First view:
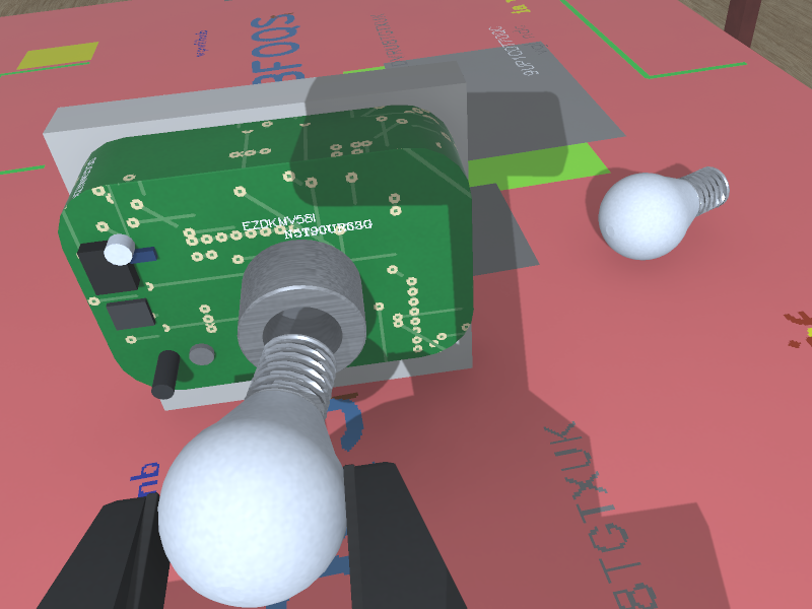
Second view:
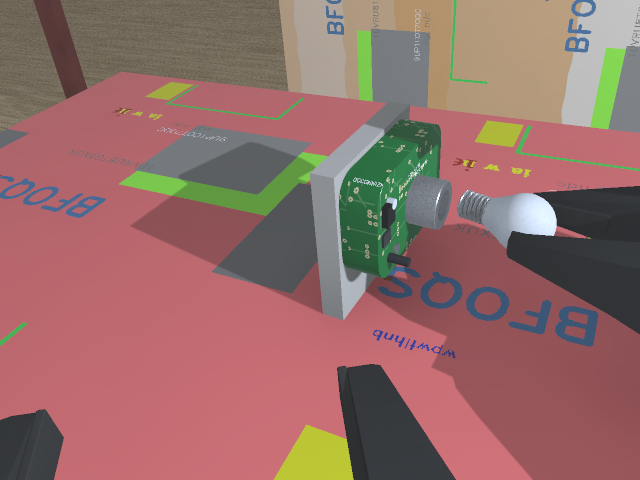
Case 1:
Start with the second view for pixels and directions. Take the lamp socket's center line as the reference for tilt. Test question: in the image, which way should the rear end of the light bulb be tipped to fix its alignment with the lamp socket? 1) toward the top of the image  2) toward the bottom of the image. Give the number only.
1

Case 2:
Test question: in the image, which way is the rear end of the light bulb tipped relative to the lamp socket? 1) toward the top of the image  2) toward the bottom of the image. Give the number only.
2

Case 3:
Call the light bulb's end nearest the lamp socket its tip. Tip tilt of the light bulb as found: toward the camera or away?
As found, the tip is tilted 11° away from the camera.

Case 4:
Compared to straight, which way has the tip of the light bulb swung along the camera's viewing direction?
Away from the camera

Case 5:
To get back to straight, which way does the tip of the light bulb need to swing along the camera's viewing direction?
Toward the camera

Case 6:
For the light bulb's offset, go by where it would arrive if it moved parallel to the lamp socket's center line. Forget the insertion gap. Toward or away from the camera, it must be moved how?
Away from the camera

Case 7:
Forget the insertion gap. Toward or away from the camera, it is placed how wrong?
Too much toward the camera

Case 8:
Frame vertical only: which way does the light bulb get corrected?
Toward the bottom
